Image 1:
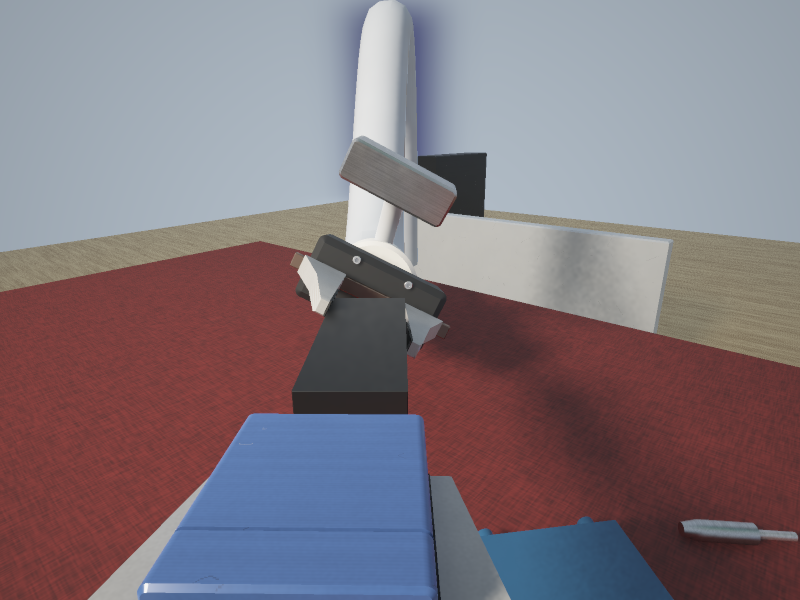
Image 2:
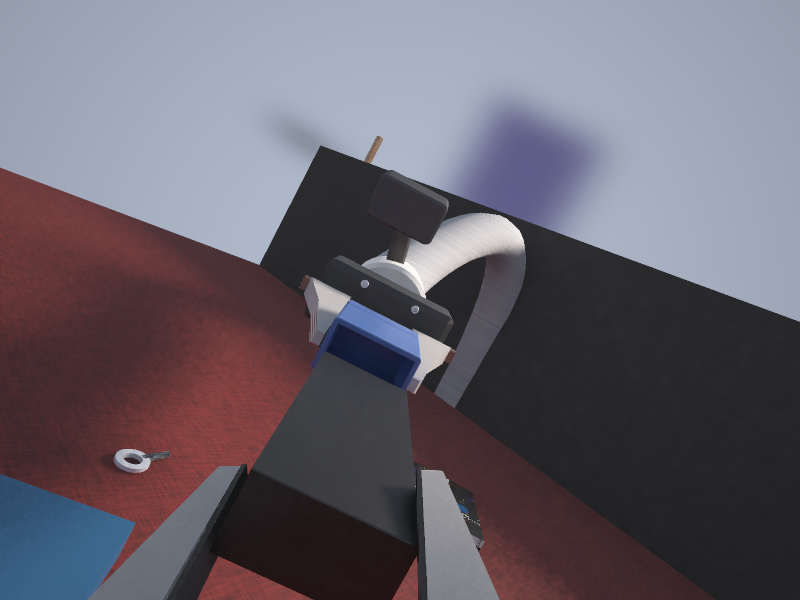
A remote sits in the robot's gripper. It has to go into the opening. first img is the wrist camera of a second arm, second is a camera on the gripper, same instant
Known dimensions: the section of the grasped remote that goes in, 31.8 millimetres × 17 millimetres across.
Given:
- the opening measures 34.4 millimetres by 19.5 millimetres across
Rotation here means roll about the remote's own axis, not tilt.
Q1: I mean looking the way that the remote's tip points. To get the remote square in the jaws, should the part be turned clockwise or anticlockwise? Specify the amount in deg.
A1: 26 degrees anticlockwise
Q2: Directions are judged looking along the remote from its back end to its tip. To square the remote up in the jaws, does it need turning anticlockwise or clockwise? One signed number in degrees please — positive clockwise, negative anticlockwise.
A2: -26
